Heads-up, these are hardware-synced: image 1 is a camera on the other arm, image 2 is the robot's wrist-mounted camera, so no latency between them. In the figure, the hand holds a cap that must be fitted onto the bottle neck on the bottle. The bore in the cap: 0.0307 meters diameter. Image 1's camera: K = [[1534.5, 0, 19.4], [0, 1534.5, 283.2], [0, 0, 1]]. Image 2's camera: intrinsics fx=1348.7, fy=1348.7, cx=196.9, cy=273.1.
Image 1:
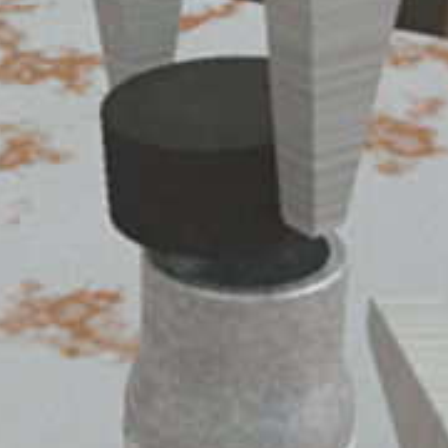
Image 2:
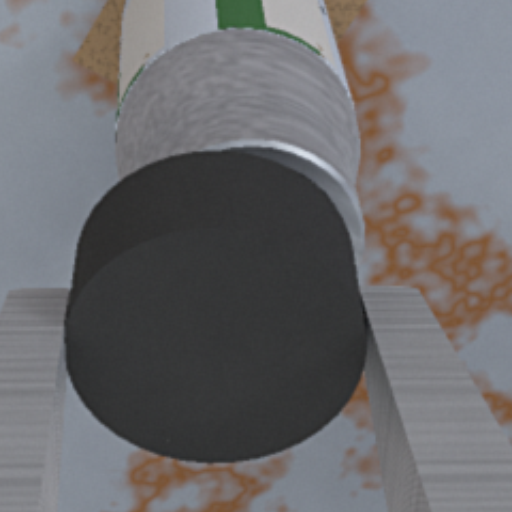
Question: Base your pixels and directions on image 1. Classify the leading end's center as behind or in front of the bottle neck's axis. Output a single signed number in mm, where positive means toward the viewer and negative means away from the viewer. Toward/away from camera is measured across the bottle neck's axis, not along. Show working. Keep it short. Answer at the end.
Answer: Image 1: leading end at (227, 204), bottle neck at (244, 247)
Image 2: leading end at (214, 269), bottle neck at (248, 247)
Let g be the gap along the axis, d the offset away from image 1's camera, and s the offset to the right in image 1
s ≈ -2.7 mm
In image 1 it looks 6.0 mm out along the axis: 0.89 g + 0.45 d = 6.0
In image 2 it looks 2.2 mm out along the axis: 0.52 g - 0.6 d - 0.61 s = 2.2
Solving: g = 5.0 mm, d = 3.4 mm
Final answer: -3.4
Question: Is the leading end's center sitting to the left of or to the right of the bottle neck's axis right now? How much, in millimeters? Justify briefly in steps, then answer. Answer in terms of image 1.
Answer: Leading end at (227, 204), bottle neck at (244, 247)
Gap along the axis ≈ 5.0 mm
Pushed straight on, it lands at (226, 236)
Its miss has a component of 18.7 px to the left
Scale that way ≈ 7.04 px/mm
Offset = 18.7 / 7.04 = 2.7 mm
Final answer: Left, 2.7 mm
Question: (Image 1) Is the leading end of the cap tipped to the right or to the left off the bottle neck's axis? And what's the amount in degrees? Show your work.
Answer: Leading end at (227, 204)
10 mm back along its center line: (223, 140)
If it were straight, that would be at (228, 140)
The difference has a component of 5.0 px to the left
At about 7.21 px/mm, that's 5.0 / 7.21 = 0.7 mm
Its back end leans asin(0.7 / 10) = 4° that way, so its leading end points to the right
Final answer: Right, 4 degrees
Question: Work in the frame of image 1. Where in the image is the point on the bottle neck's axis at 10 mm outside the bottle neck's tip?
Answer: (246, 183)
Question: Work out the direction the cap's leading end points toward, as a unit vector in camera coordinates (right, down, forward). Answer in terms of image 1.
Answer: [0.11, 0.87, 0.47]
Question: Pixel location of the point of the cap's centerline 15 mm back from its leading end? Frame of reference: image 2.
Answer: (215, 347)
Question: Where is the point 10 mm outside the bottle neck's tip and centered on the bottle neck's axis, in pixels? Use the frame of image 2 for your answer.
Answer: (253, 291)
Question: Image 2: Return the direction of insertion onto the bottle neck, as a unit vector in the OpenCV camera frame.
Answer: [-0.03, -0.54, 0.84]
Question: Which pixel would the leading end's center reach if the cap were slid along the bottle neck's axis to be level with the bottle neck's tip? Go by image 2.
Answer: (213, 247)
